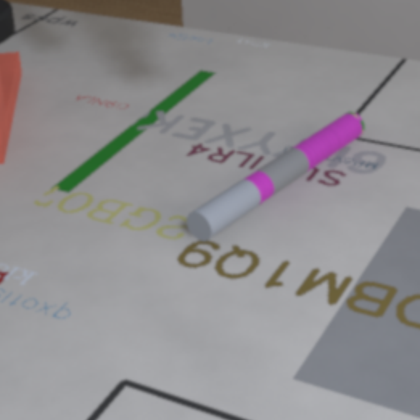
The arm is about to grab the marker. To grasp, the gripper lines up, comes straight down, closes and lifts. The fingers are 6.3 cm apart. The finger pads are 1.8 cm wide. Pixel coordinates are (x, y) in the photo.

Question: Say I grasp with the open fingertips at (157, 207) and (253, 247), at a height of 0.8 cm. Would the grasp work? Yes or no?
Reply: Yes
